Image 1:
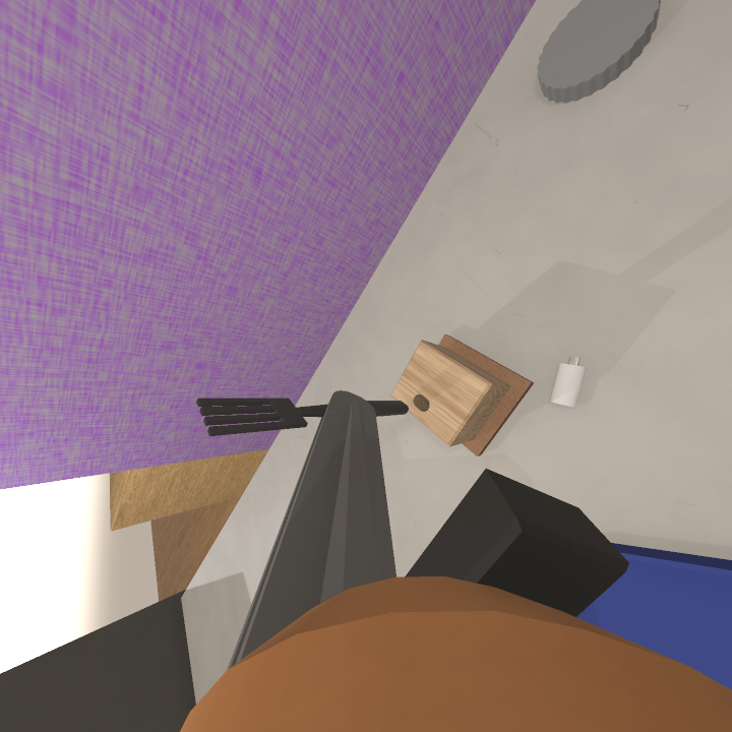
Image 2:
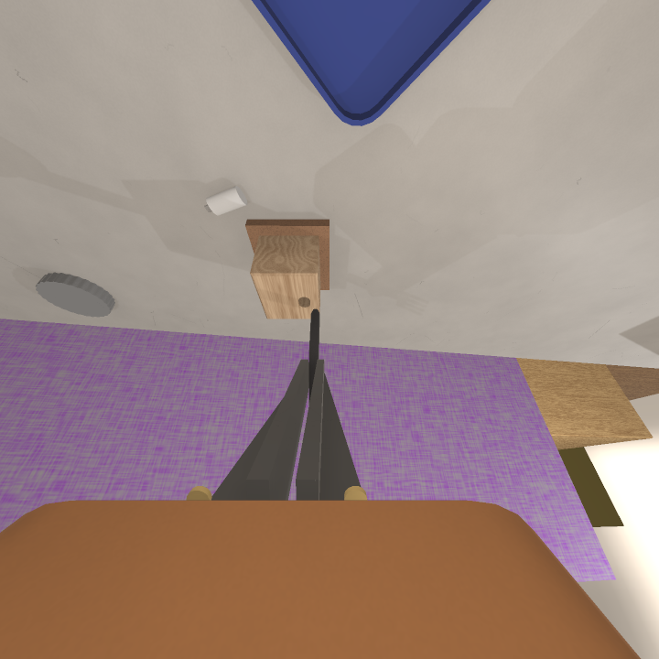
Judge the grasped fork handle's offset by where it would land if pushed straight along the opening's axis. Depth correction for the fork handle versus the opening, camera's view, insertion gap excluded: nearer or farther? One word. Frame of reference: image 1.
nearer
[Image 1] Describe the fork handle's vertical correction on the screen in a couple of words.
Move it up
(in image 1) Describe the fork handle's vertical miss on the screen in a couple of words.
Too far down
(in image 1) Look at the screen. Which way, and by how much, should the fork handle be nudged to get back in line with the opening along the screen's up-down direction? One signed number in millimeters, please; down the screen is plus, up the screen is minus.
-2.5 mm
